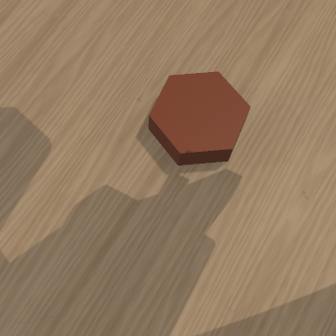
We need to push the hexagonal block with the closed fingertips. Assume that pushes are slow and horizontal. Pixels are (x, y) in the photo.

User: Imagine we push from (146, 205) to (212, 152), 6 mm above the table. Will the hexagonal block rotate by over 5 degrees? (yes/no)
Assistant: yes
